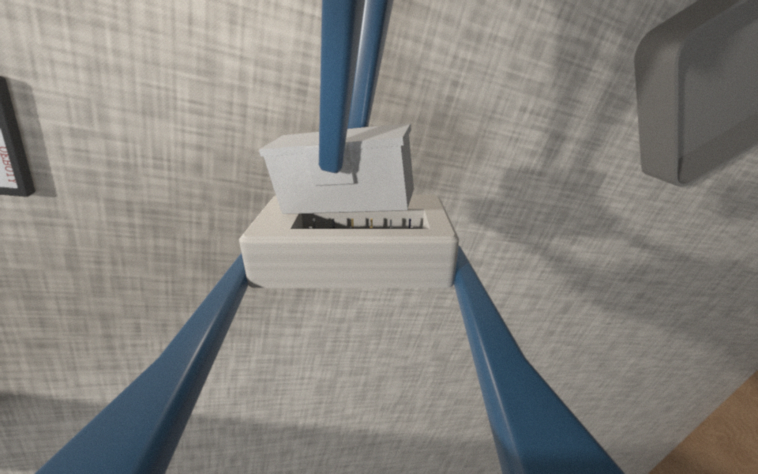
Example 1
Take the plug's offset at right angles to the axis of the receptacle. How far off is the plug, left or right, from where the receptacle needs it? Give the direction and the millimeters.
3.7 mm left
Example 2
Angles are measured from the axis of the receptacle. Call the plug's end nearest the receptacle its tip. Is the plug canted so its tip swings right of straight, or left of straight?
Right
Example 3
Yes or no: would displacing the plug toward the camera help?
Yes
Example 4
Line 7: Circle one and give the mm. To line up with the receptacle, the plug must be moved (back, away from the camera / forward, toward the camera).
Forward, toward the camera, 5.0 mm
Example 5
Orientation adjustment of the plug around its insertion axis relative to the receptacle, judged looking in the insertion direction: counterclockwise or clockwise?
counterclockwise
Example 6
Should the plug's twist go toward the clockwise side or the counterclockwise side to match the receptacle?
counterclockwise
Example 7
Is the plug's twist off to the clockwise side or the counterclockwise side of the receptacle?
clockwise
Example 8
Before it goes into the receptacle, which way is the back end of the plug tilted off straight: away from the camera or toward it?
The back end is tilted 3° toward the camera.
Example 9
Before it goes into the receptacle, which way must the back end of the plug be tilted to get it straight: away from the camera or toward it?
The back end must be tilted 3° away from the camera.
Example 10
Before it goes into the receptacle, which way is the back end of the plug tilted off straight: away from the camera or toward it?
The back end is tilted 3° toward the camera.
